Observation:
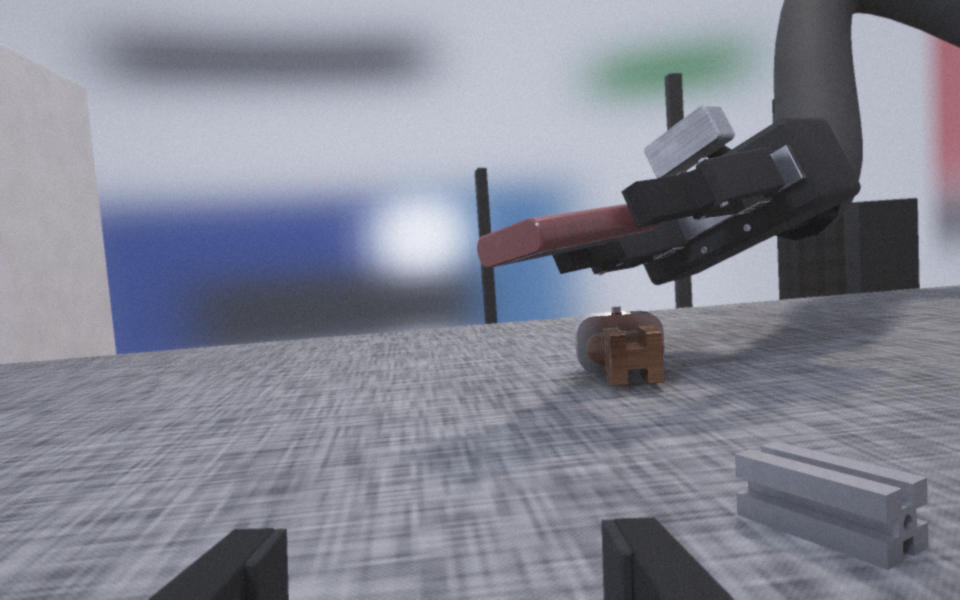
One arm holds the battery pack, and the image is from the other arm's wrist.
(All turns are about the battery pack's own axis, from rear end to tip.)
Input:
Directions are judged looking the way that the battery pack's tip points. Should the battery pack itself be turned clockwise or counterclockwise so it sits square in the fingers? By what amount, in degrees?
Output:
12° clockwise
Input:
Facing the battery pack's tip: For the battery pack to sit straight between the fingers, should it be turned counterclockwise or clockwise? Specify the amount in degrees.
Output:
12° counterclockwise
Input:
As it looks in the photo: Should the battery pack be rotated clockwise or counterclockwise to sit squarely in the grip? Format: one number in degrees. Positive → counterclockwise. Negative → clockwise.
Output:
12
